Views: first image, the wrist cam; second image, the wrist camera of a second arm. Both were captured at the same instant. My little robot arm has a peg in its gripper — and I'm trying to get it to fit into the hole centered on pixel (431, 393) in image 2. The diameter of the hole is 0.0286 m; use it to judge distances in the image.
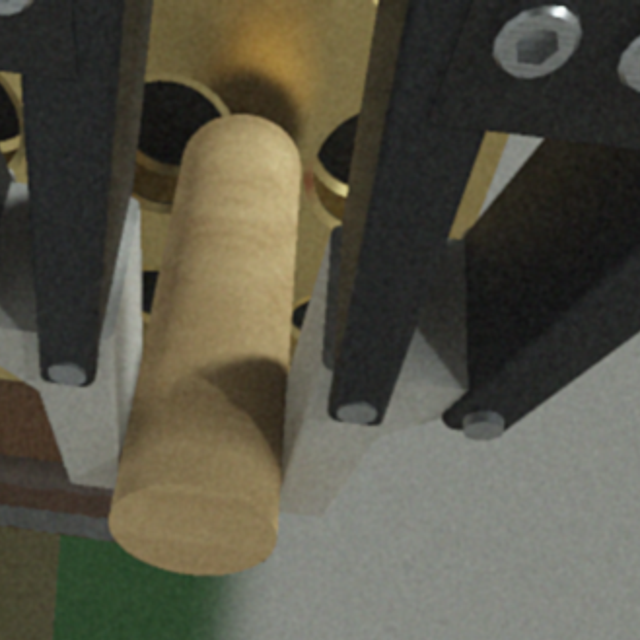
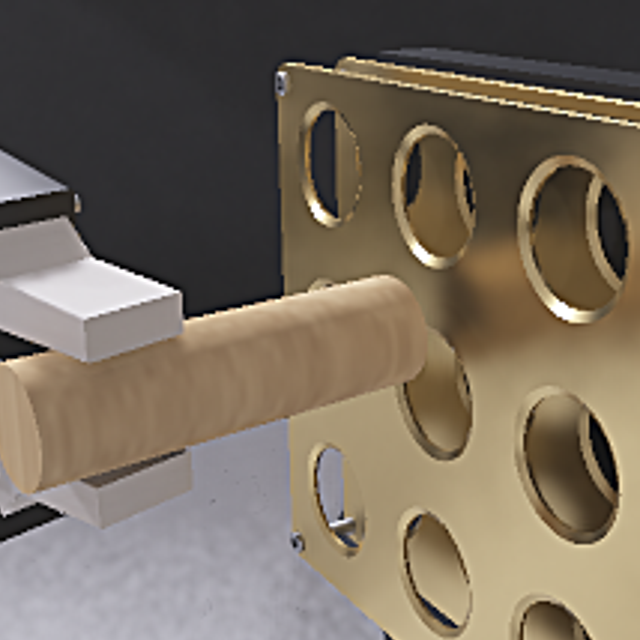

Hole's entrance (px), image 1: (165, 148)
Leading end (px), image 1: (240, 169)
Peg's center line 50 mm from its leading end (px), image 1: (218, 338)
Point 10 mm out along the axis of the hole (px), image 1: (159, 170)
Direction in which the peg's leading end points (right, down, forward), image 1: [0.13, -0.80, 0.58]
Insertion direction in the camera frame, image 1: [0.12, -0.73, 0.67]
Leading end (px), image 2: (392, 328)
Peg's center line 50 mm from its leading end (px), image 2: (202, 378)
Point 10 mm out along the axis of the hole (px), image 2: (395, 402)
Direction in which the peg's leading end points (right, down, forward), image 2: [0.79, -0.17, 0.59]
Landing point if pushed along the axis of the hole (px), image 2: (426, 321)
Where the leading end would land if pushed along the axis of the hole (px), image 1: (243, 148)
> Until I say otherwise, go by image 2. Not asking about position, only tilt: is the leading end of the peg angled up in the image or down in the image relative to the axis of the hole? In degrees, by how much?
Up, 3°
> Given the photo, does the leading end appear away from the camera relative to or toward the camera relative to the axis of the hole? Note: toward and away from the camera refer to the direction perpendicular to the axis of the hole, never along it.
Toward
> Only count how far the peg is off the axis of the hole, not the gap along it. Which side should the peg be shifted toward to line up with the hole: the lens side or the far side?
the far side
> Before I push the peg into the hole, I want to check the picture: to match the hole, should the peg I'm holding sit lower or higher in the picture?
lower
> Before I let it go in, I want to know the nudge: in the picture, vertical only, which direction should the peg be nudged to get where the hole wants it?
Down
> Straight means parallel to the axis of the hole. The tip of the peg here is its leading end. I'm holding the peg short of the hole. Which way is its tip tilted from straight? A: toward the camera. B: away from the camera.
B
